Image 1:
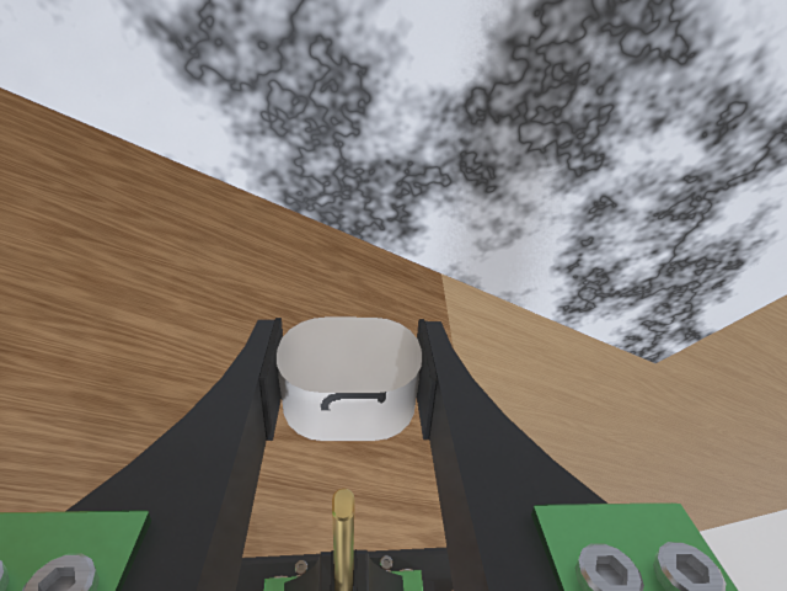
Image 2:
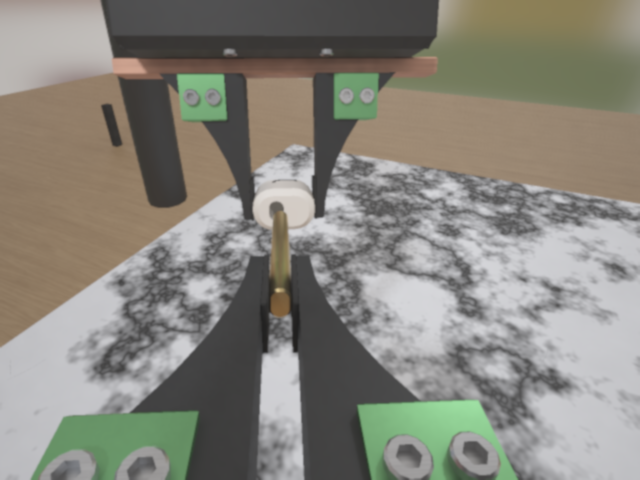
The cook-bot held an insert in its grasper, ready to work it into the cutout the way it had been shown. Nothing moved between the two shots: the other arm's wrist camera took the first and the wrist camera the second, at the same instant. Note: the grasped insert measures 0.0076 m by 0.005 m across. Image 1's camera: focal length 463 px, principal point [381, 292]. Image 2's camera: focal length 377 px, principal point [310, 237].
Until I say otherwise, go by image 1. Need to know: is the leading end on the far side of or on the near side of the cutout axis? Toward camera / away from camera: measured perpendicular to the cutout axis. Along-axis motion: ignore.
near side
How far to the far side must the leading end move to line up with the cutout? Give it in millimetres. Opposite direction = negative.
6.2
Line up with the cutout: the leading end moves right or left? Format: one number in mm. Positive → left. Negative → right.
1.6
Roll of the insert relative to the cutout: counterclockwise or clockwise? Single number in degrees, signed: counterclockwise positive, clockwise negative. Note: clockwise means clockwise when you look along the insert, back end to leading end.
-1
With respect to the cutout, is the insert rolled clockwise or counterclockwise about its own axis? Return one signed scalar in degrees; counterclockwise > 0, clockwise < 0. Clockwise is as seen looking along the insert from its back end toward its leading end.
-1
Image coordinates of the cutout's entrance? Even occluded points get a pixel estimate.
[334, 408]
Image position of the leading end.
[343, 503]
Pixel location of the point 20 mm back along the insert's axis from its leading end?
[343, 541]
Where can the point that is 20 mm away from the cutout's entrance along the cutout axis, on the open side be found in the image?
[335, 462]
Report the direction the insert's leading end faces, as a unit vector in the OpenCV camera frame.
[0.05, -0.77, -0.63]
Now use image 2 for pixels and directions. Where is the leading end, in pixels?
[280, 221]
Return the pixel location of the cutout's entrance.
[276, 211]
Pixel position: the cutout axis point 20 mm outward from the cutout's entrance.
[275, 230]
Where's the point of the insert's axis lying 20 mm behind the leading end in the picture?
[280, 246]
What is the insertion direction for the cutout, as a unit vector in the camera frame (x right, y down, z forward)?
[-0.07, -0.41, 0.91]
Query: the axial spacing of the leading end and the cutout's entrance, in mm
26.5 mm
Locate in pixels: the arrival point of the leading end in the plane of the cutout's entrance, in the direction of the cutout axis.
[280, 196]
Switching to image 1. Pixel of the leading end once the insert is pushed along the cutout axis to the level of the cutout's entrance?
[342, 435]
